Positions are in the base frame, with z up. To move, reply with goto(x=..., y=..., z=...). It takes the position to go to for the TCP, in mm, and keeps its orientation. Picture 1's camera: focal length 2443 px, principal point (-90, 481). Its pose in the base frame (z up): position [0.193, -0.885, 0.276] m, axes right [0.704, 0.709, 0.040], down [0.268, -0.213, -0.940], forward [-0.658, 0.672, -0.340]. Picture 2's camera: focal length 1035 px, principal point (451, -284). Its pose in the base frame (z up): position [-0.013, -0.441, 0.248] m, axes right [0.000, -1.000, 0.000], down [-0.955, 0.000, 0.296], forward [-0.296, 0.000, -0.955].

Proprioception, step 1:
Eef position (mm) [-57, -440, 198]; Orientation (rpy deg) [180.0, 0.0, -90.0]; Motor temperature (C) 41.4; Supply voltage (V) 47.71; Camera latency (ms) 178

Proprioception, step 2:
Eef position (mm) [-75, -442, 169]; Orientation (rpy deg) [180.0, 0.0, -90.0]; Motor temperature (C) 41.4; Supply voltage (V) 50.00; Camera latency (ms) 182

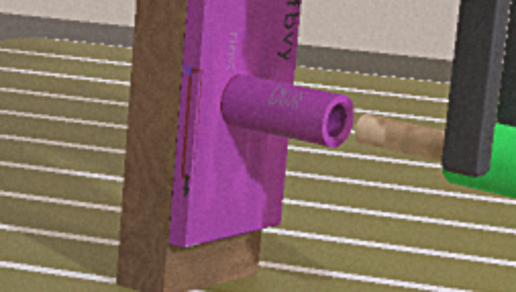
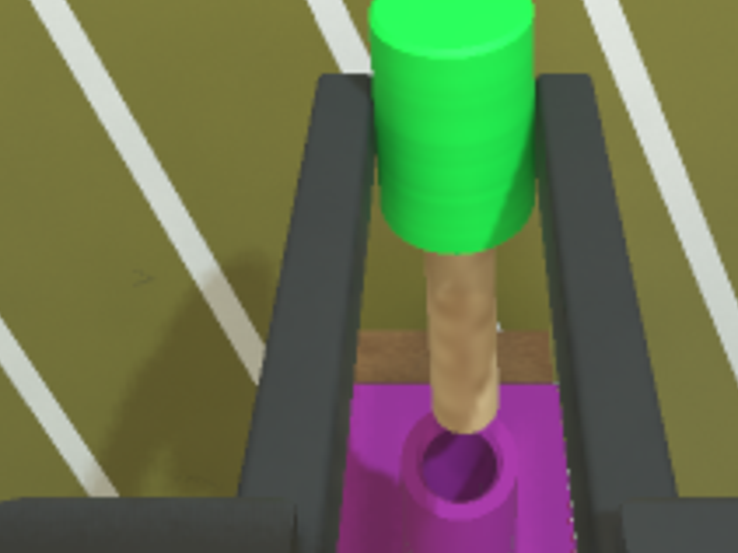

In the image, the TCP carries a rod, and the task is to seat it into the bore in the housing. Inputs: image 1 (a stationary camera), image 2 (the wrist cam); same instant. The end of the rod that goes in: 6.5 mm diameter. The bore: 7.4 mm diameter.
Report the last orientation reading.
[180.0, 0.0, -90.0]
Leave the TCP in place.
goto(x=-75, y=-442, z=169)
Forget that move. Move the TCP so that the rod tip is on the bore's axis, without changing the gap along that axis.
goto(x=-75, y=-441, z=169)
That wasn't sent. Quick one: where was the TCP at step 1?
[-57, -440, 198]
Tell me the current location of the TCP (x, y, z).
[-75, -442, 169]
